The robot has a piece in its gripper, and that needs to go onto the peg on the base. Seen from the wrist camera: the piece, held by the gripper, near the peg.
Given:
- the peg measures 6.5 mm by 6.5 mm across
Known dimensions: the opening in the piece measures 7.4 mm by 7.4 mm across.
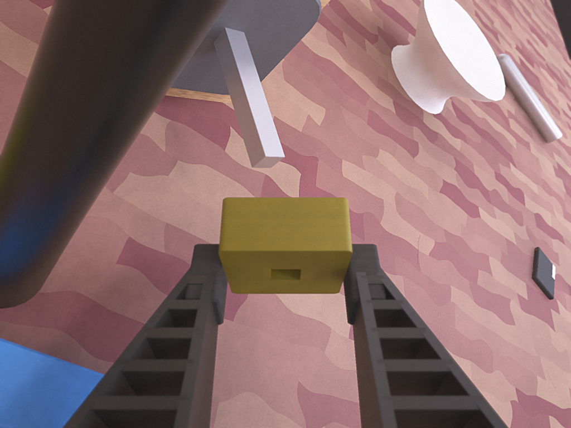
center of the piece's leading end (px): [285, 225]
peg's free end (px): [268, 162]
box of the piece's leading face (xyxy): [222, 196, 348, 248]
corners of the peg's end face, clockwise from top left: [251, 167], [265, 156], [285, 156], [270, 167]
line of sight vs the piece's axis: 63°
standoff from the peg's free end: 17 mm
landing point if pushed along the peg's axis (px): [266, 164]
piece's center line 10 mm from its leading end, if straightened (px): [297, 262]
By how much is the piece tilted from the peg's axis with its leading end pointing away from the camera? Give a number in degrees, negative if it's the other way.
16
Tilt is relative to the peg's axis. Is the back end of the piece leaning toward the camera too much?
Yes
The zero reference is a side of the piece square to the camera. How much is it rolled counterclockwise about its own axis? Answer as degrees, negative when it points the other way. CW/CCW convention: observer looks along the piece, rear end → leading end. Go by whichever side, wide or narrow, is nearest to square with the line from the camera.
0
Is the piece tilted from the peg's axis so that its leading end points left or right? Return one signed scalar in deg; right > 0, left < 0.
15
